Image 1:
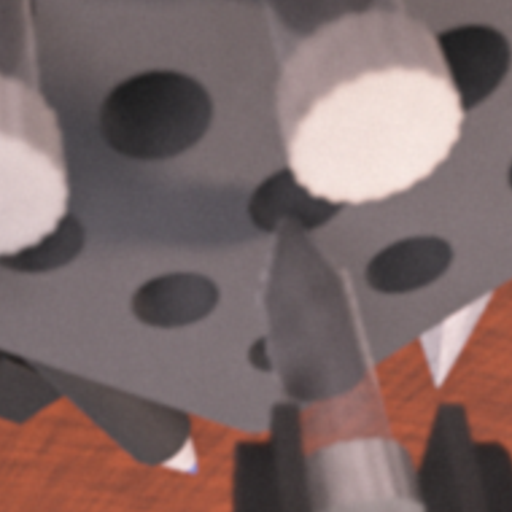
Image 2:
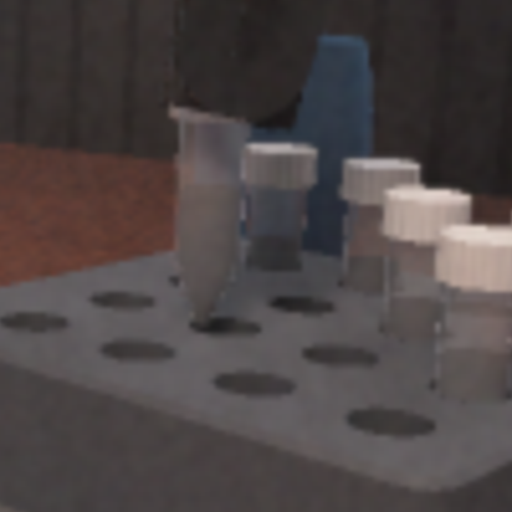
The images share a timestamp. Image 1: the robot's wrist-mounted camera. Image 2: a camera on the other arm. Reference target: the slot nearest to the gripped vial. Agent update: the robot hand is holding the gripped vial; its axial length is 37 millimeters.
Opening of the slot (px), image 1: (298,200)
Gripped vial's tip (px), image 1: (286,224)
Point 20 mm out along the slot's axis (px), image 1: (338,353)
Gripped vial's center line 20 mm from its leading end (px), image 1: (323,375)
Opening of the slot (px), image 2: (224,326)
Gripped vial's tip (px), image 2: (202,323)
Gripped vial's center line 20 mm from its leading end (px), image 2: (209,192)
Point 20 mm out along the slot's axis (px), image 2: (233,195)
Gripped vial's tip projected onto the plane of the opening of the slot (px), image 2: (202,324)
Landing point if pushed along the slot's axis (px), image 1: (286,223)

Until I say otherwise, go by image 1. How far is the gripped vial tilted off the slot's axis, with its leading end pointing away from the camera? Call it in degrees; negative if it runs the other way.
0

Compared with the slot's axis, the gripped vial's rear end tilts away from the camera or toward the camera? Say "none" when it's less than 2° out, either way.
none

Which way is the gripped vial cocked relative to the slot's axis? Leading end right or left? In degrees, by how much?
0°

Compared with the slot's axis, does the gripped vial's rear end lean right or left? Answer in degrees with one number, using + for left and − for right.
0

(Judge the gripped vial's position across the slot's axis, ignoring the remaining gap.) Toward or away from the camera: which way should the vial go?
Toward the camera

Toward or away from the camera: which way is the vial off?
Away from the camera
